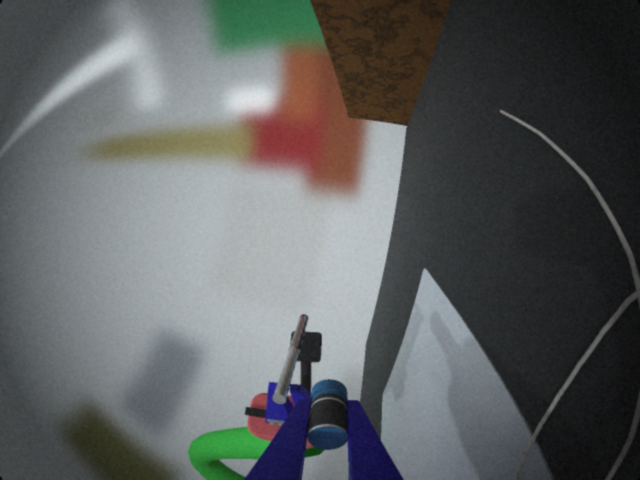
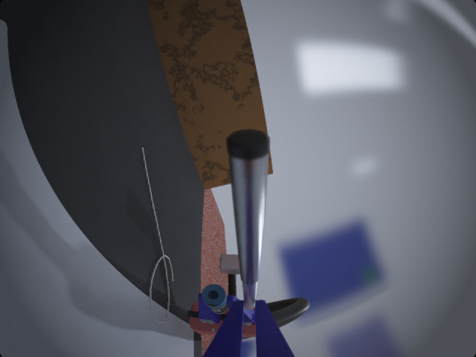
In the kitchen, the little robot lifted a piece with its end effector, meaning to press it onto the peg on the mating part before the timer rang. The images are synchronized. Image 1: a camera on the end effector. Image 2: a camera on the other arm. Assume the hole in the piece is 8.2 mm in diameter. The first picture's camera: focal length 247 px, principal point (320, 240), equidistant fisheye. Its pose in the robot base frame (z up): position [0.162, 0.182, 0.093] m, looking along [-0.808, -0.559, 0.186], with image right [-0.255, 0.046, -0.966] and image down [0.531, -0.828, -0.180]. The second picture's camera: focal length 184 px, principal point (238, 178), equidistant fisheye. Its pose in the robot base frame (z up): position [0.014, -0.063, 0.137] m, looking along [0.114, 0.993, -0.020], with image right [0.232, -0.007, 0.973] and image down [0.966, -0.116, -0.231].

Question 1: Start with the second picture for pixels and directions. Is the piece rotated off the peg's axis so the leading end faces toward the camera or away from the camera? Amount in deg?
0.0°

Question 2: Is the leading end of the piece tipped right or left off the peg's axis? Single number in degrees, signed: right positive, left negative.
0.0

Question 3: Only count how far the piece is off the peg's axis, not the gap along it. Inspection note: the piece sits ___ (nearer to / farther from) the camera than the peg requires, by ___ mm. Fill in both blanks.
Farther from, 16.8 mm

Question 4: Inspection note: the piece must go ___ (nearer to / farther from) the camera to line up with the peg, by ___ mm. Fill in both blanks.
Nearer to, 16.8 mm
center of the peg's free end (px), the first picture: (279, 399)
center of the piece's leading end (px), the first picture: (329, 392)
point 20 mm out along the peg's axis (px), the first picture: (271, 422)
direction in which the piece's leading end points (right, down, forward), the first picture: [0.05, -0.07, 1.00]
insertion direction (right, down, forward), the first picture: [0.05, -0.07, 1.00]
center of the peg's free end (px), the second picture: (249, 305)
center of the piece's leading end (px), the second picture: (213, 294)
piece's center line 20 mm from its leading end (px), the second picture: (217, 301)
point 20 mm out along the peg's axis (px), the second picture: (249, 310)
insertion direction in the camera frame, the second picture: [-0.05, -0.80, -0.59]
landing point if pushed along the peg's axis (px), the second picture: (213, 294)
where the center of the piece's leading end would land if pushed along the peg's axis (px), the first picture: (329, 392)
